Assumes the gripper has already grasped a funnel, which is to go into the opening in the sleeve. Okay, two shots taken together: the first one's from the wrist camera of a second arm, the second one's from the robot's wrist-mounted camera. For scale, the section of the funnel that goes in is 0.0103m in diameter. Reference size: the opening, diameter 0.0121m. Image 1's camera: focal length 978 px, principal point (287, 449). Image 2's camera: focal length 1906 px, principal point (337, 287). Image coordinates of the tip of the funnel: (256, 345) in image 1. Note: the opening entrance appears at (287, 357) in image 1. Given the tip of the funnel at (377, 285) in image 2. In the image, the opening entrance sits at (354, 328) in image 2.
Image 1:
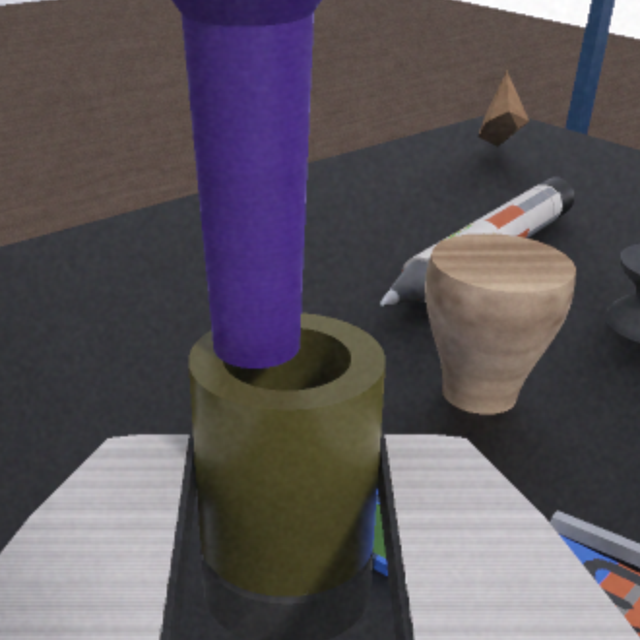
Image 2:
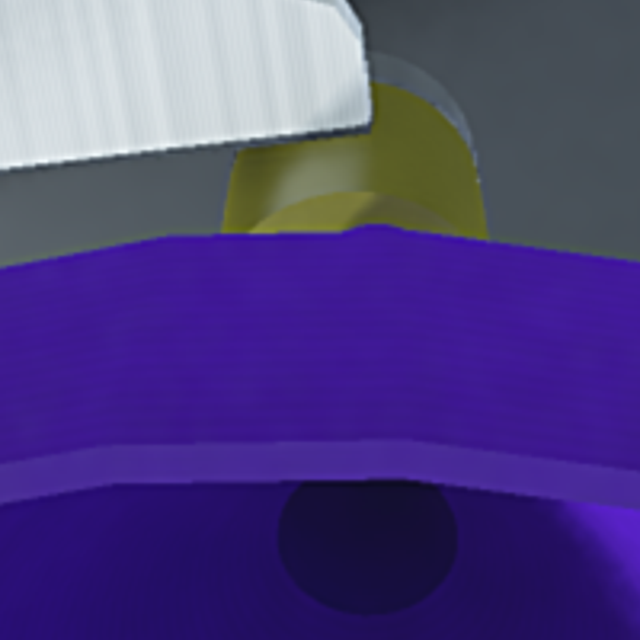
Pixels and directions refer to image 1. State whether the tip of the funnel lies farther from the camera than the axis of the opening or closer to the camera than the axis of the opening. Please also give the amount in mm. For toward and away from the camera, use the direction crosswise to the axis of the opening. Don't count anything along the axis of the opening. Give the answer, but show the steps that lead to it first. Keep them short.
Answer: Image 1: tip at (256, 345), opening at (287, 357)
Image 2: tip at (377, 285), opening at (354, 328)
Let g be the gap along the axis, d the offset away from image 1's camera, and s the offset to the right in image 1
s ≈ -2.9 mm
In image 1 it looks 1.1 mm out along the axis: 0.87 g + 0.49 d + 0.01 s = 1.1
In image 2 it looks 1.4 mm across the axis (right is positive): 0.99 d + 0.14 s = 1.4
Solving: g = 0.3 mm, d = 1.8 mm
Answer: Farther, 1.8 mm

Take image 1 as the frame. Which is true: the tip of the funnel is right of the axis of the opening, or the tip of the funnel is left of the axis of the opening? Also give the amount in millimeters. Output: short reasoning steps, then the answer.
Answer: Tip at (256, 345), opening at (287, 357)
Gap along the axis ≈ 0.3 mm
Pushed straight in, it lands at (256, 348)
Its miss has a component of 30.3 px left
Scale that way ≈ 10.59 px/mm
Offset = 30.3 / 10.59 = 2.9 mm
Answer: Left, 2.9 mm

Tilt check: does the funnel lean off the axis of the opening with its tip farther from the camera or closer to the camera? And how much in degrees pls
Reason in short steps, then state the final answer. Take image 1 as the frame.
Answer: If it were straight, the funnel would be seen about 61° from end-on
It's seen about 60° from end-on
Its back end leans 61 - 60 = 1° closer to the camera, so its tip points farther from the camera
Answer: Farther, 1°
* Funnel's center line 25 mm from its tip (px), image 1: (249, 73)
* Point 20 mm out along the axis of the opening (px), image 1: (287, 143)
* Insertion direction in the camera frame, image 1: [0.00, 0.82, 0.57]
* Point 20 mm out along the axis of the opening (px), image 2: (354, 489)
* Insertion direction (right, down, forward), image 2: [0.01, -0.41, 0.91]
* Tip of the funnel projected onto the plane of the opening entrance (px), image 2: (377, 283)

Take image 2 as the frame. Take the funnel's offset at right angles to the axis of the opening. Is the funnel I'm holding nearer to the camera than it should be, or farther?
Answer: It's nearer than it should be.

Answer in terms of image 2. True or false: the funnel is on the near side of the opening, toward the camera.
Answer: True
